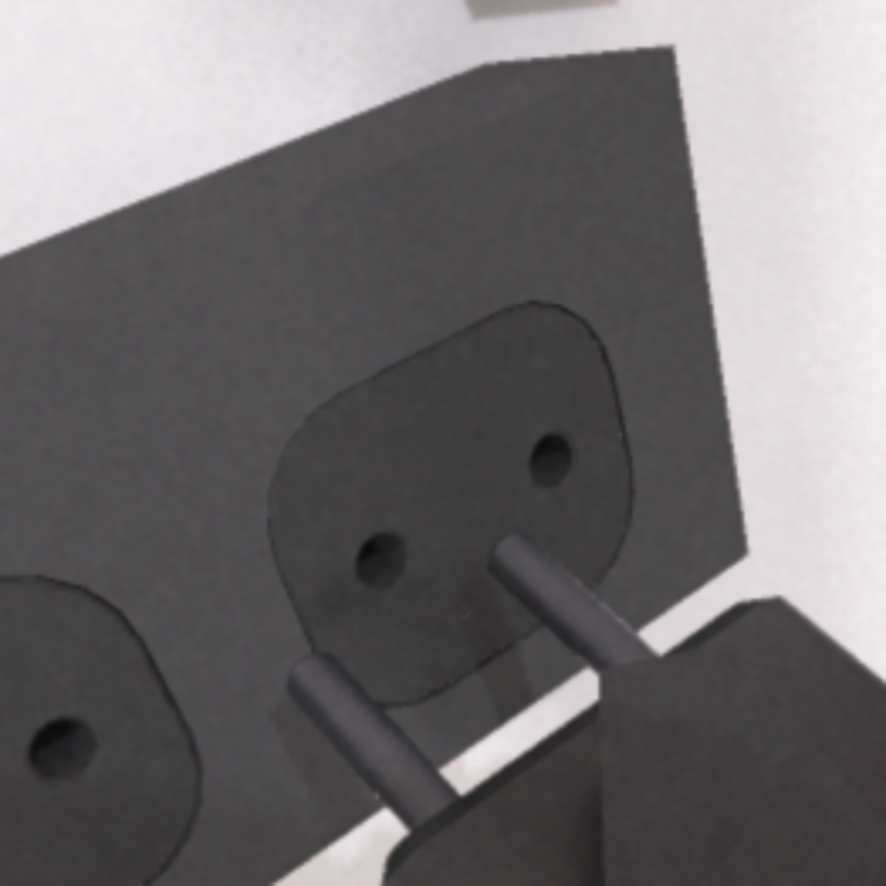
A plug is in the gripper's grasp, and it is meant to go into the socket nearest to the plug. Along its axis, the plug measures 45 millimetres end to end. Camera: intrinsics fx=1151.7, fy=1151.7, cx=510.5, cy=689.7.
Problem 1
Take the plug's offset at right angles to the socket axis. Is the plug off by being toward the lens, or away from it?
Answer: Toward the lens, 8.6 mm.
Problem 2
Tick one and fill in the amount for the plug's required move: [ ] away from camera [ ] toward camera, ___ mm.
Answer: Away from camera, 8.6 mm
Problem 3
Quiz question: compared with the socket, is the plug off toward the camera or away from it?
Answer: Toward it
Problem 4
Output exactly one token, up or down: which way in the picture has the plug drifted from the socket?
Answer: down
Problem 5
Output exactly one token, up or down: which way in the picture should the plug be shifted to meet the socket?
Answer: up
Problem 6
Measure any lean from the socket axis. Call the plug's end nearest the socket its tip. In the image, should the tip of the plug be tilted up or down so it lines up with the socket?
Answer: down
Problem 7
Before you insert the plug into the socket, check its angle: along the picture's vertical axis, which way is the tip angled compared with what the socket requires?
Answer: Up
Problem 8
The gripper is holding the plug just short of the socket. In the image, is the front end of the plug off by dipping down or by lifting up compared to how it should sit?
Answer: up
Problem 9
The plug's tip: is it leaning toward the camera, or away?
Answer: toward
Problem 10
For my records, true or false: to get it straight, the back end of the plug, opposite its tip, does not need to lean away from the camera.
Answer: True
